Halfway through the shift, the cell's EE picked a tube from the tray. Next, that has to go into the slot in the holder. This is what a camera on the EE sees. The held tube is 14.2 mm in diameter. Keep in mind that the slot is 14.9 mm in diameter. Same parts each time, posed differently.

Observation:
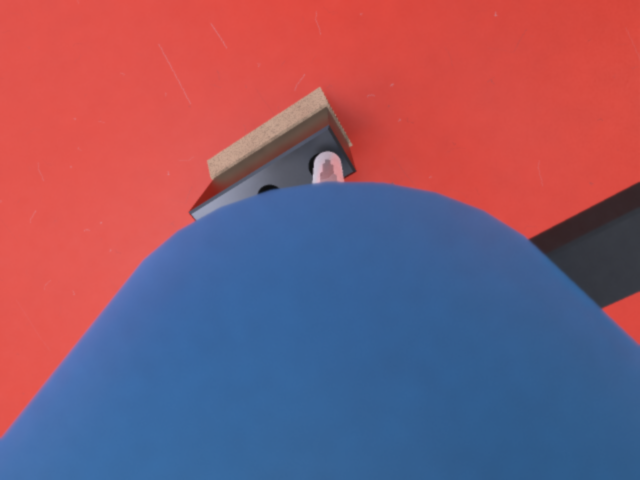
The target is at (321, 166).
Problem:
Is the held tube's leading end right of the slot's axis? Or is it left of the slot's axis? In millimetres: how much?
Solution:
3.1 mm right
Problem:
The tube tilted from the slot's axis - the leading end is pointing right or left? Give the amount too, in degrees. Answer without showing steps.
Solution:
1° right
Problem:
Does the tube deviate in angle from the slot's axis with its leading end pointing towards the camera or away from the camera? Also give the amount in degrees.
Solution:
1° away
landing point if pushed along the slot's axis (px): (327, 160)

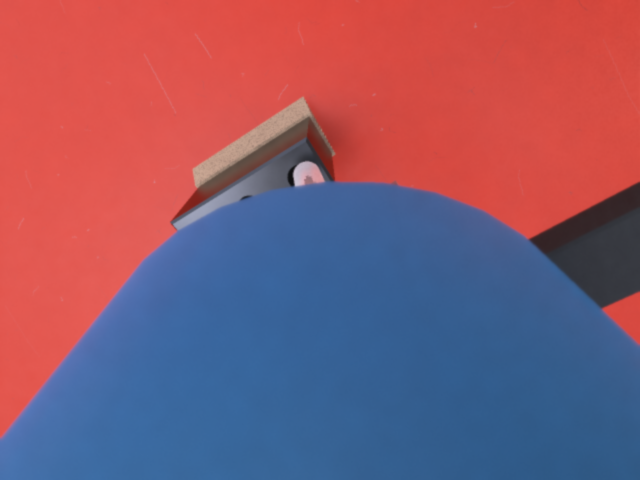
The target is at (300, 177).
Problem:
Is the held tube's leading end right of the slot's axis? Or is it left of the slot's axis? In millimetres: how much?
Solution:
3.1 mm right
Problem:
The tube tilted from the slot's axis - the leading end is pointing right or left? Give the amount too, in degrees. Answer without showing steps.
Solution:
5° left
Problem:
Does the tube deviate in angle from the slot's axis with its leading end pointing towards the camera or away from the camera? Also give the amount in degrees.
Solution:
4° away
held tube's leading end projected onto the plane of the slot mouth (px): (307, 169)

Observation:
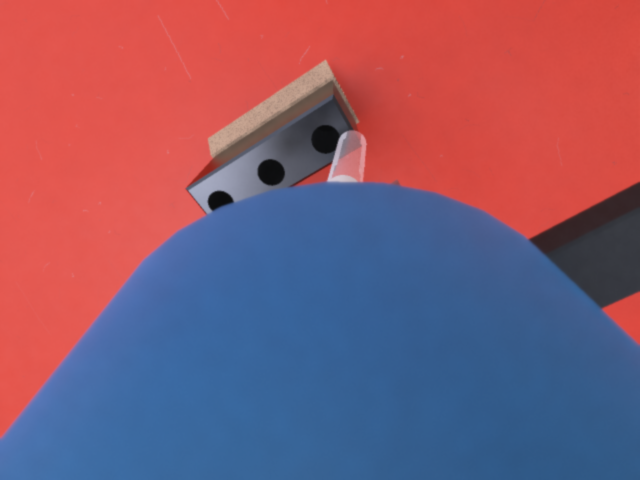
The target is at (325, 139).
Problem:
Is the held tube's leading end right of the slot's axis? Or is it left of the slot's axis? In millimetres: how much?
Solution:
13.5 mm right
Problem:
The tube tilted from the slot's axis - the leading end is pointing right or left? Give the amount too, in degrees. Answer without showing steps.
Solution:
6° right
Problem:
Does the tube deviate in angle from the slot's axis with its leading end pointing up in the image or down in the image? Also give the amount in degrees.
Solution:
5° up
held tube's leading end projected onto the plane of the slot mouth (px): (351, 142)

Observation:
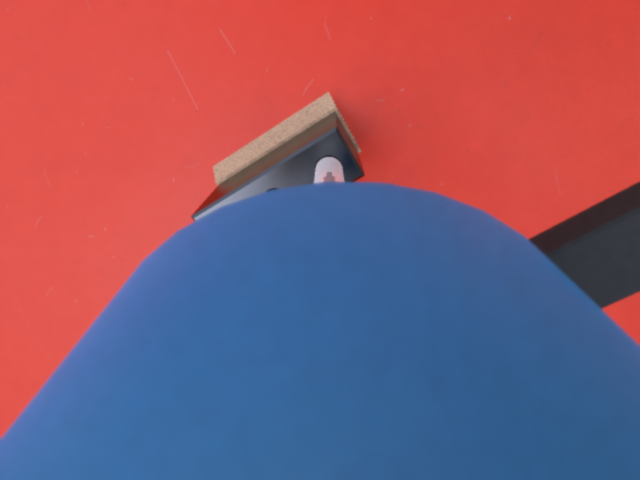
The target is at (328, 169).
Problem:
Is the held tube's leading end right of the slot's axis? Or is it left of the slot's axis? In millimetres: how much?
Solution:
0.1 mm right
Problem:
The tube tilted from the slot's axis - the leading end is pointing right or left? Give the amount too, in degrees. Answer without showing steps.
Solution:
0°
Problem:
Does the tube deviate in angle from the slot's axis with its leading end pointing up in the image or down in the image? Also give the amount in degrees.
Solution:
0°
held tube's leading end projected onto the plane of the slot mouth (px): (329, 169)

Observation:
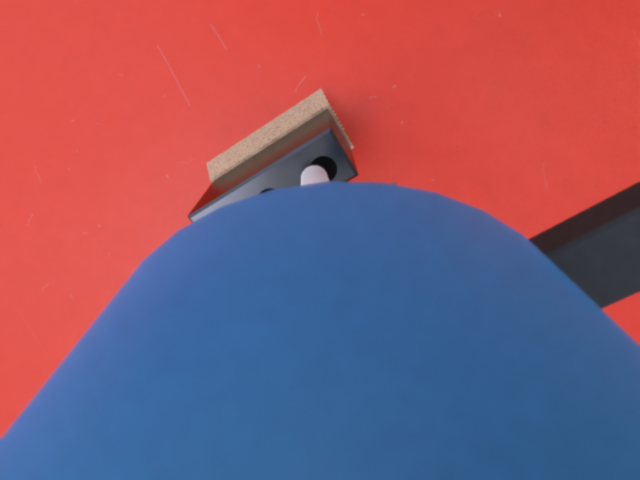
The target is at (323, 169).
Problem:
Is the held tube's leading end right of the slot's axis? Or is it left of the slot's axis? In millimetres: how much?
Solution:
4.9 mm left
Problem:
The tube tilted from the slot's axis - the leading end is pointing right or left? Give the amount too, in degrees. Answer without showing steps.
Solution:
3° left
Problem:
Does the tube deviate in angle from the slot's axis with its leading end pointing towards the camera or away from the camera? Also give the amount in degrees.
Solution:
5° away
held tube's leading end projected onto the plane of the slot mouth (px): (314, 175)

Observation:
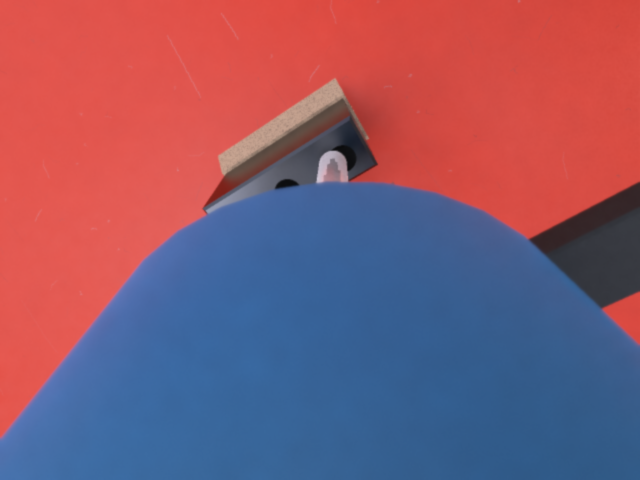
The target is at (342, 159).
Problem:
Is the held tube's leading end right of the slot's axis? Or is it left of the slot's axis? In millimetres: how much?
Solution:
5.2 mm left
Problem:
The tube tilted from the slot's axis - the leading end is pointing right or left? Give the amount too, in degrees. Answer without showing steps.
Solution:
2° right
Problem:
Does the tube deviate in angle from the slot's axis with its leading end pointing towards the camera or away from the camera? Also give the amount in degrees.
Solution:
1° away
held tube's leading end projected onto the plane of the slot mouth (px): (332, 163)

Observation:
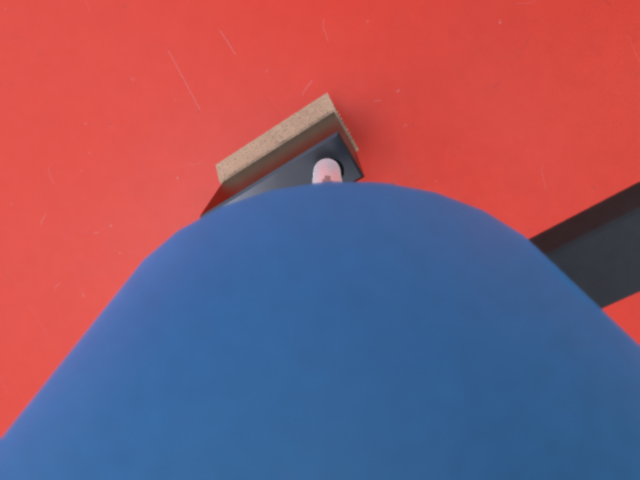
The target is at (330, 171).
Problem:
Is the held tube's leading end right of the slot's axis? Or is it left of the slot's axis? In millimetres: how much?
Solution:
2.1 mm left
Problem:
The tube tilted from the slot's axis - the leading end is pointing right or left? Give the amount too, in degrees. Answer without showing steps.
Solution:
0°
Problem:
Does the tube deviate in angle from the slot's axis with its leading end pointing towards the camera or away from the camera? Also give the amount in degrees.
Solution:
3° away
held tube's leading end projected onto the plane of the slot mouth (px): (326, 164)

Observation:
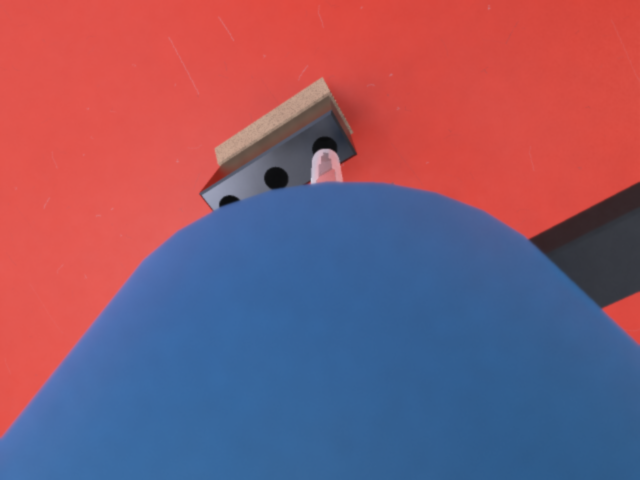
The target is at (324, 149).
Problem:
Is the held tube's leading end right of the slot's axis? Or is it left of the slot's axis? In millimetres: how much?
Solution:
0.0 mm
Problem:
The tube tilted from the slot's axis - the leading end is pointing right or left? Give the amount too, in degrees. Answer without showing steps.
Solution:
0°
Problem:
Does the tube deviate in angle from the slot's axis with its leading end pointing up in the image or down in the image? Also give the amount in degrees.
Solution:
0°
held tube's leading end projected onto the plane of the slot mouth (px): (324, 149)
